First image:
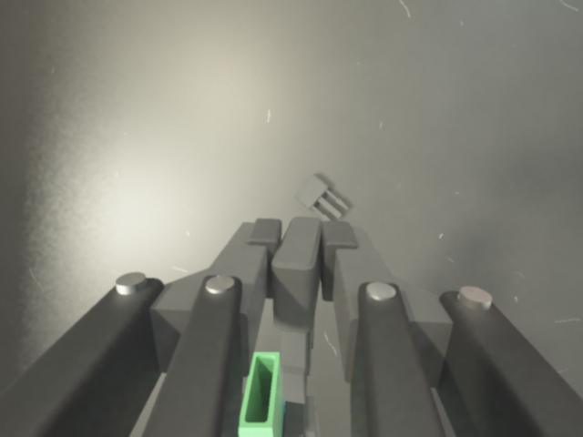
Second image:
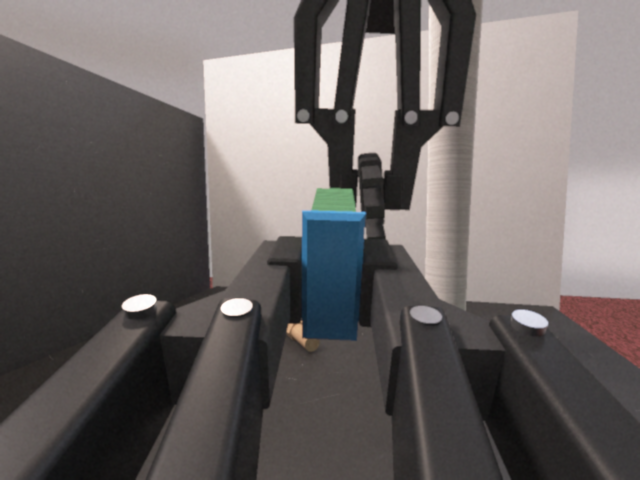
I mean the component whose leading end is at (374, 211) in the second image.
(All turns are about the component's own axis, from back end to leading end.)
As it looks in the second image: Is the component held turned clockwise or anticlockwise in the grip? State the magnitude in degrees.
7° anticlockwise

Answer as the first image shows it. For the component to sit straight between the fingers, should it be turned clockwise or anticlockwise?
Anticlockwise

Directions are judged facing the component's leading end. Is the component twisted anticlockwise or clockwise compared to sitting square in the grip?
Anticlockwise
